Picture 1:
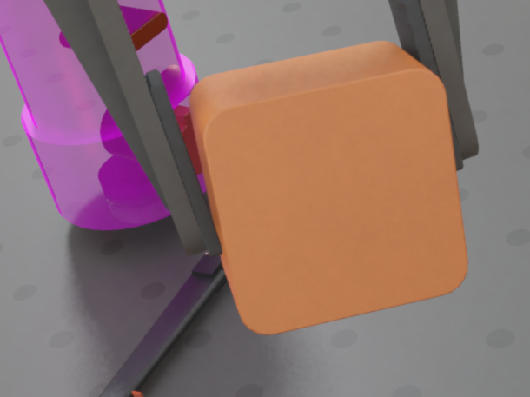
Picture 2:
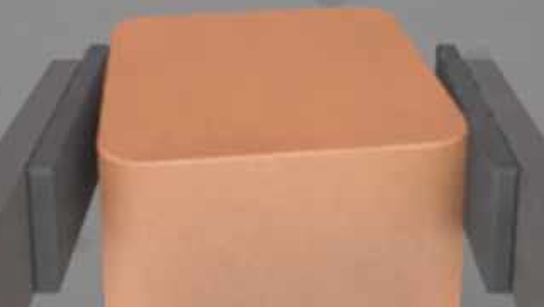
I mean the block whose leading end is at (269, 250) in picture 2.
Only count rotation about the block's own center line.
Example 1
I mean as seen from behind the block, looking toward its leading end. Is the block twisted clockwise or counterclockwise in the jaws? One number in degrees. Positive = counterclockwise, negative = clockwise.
+7

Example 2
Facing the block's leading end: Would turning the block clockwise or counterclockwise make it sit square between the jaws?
counterclockwise

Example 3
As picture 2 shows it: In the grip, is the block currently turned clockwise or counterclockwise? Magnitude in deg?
7 degrees counterclockwise

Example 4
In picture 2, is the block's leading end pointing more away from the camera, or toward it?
away

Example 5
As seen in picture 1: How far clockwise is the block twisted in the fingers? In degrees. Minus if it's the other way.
+7
